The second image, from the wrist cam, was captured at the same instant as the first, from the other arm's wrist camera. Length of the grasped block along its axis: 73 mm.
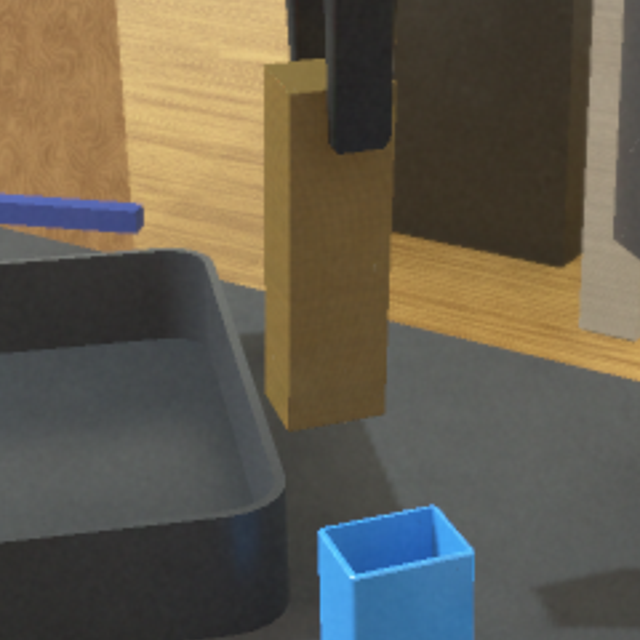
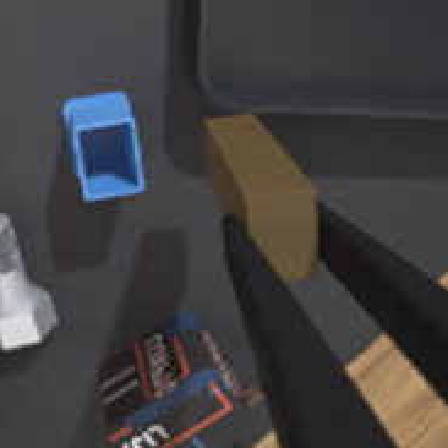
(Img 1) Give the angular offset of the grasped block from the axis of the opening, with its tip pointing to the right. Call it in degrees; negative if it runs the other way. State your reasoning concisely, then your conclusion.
Tip at [324, 404]
50 mm back along its center line: [327, 186]
If it were straight, that would be at [318, 177]
The difference has a component of 9.2 px to the right
At about 5.13 px/mm, that's 9.2 / 5.13 = 1.8 mm
Its tail end leans asin(1.8 / 50) = 2° that way, so its tip points to the left
Answer: -2
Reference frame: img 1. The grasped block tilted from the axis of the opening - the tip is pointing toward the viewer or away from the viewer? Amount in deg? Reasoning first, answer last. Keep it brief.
If it were straight, the grasped block would be seen about 63° from end-on
It's seen about 58° from end-on
Its tail end leans 63 - 58 = 5° toward the viewer, so its tip points away from the viewer
Answer: away, 5°
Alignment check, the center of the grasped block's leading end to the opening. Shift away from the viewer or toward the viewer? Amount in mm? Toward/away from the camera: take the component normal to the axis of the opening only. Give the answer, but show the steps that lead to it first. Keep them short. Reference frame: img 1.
Img 1: tip at [324, 404], opening at [395, 539]
Img 2: tip at [231, 148], opening at [109, 160]
Let g be the gap along the axis, d the offset away from img 1's camera, and s the offset to the right in img 1
s ≈ -13.8 mm
In img 1 it looks 28.2 mm out along the axis: 0.86 g + 0.52 d + 0.01 s = 28.2
In img 2 it looks 37.6 mm across the axis (right is positive): 0.87 d - 0.5 s = 37.6
Solving: g = 11.6 mm, d = 35.3 mm
Answer: toward, 35.3 mm
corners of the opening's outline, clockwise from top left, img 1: [323, 529], [432, 507], [468, 550], [355, 574]
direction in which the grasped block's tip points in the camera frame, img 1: [-0.03, 0.86, 0.51]
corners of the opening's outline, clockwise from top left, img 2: [76, 130], [130, 121], [140, 188], [87, 197]
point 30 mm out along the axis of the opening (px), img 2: [118, 188]
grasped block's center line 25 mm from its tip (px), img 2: [245, 172]
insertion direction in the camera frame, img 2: [-0.07, -0.37, 0.93]
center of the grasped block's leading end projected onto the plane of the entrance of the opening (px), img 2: [222, 139]
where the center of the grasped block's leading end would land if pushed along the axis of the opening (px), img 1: [325, 454]
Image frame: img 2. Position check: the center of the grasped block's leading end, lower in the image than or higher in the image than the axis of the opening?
higher
